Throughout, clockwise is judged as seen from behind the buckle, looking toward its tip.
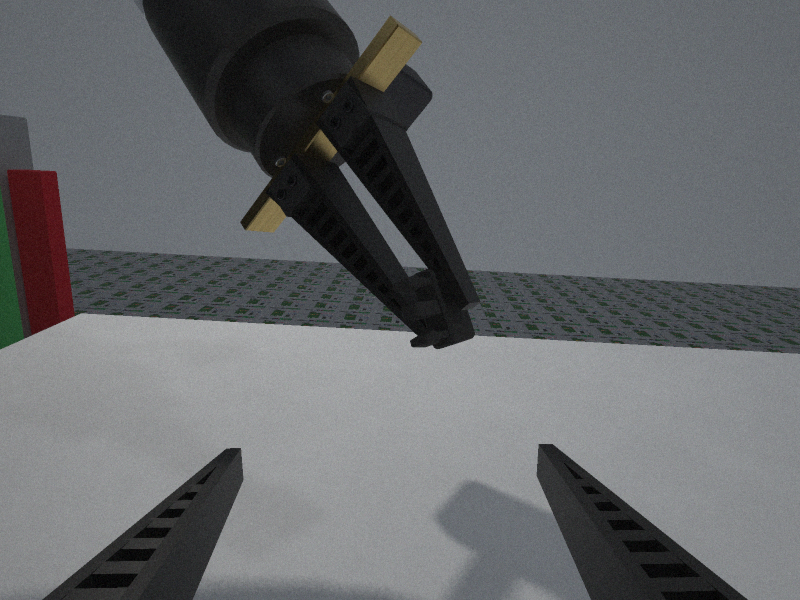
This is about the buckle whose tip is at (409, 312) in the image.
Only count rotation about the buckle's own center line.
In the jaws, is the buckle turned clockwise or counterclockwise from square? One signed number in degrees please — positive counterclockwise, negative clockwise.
+20

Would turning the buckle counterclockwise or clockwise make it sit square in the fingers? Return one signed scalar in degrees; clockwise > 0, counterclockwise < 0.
+20
